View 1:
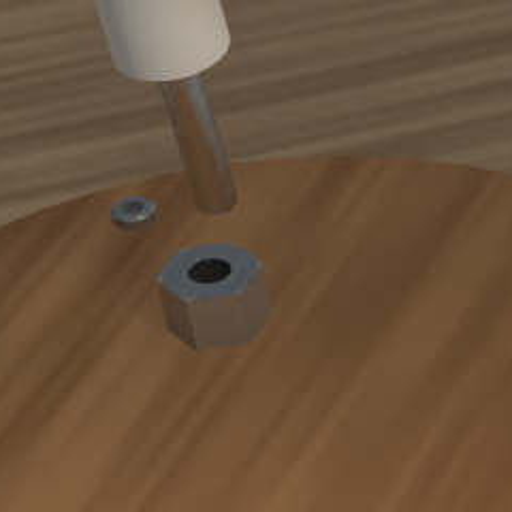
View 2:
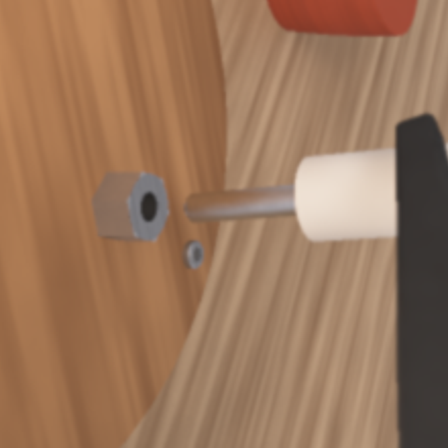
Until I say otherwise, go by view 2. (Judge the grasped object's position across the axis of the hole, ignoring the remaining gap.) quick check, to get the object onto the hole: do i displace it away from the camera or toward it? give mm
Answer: away from the camera, 3.1 mm

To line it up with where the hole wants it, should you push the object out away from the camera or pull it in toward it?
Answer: Push out

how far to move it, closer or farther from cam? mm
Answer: farther, 3.1 mm

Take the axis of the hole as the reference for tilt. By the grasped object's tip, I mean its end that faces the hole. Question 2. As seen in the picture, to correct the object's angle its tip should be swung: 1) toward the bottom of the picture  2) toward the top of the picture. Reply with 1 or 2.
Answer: 2

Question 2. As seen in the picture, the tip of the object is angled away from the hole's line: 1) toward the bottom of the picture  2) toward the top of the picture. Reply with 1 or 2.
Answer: 1
